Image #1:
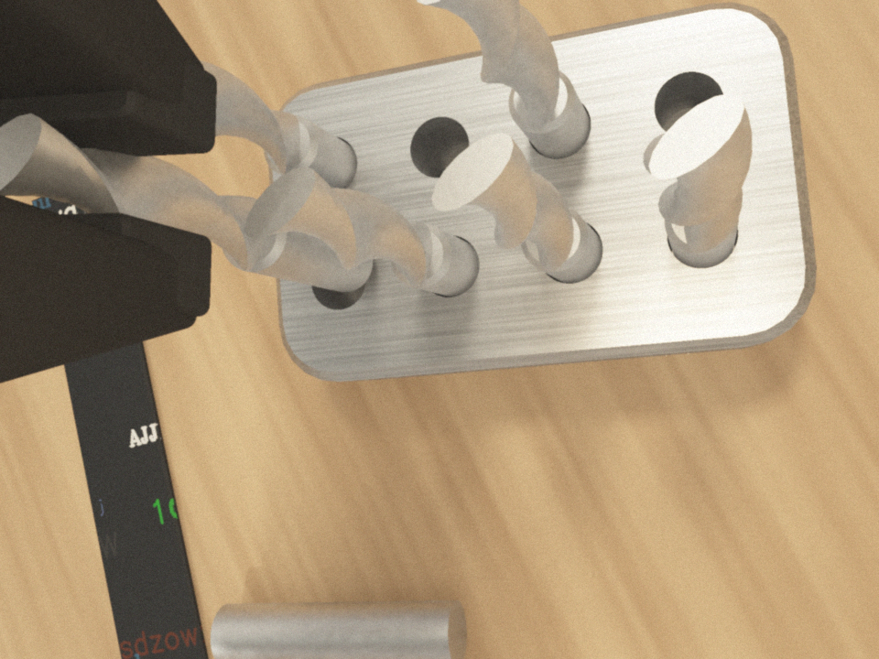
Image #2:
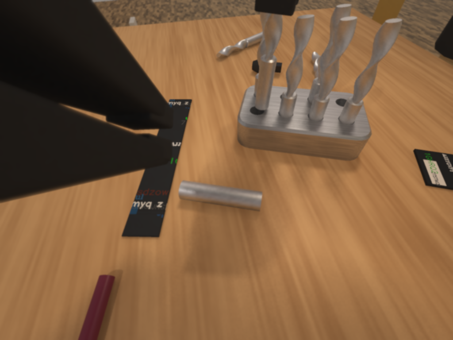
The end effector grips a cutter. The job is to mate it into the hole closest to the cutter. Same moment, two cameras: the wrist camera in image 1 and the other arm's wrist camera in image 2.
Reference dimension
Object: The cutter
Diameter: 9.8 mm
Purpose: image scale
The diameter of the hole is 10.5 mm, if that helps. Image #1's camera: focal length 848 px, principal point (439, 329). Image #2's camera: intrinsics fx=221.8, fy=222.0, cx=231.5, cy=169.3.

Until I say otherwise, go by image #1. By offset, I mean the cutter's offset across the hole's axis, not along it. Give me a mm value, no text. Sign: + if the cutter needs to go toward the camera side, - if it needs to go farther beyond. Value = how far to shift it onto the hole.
-2
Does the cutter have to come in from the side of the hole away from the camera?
No
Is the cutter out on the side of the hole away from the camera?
No
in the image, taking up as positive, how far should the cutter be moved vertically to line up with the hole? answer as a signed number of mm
-3 mm
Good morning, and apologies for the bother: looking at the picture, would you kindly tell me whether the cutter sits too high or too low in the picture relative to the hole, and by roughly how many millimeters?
Too high, by 3 mm
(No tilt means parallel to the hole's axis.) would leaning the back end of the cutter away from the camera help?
yes
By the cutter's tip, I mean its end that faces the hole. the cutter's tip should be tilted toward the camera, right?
yes
